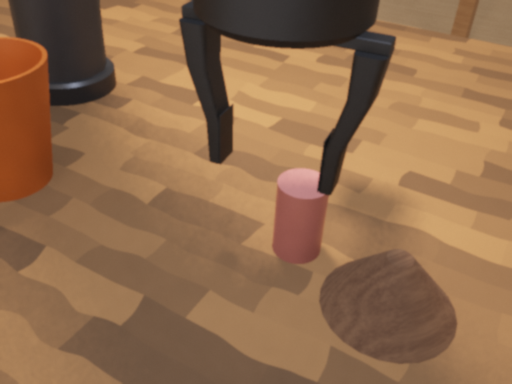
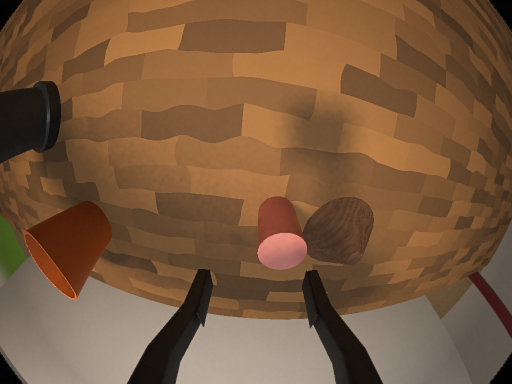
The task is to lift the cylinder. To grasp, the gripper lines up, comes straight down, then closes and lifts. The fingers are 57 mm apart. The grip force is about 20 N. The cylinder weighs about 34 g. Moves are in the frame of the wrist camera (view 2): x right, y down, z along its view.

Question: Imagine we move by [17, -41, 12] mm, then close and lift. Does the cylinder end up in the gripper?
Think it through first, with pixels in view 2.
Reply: Open fingertips: [240, 211] and [327, 211]
Their height above the table: 34 mm
Way in: clear.
The fingers overlap it by 17 mm from their tips.
They meet a corner or a slope.
That's too steep for friction to hold.
Answer: No.

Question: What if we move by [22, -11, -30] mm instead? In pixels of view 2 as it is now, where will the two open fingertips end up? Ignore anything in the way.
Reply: [242, 288] and [360, 280]

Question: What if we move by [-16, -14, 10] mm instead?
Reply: [191, 251] and [277, 254]
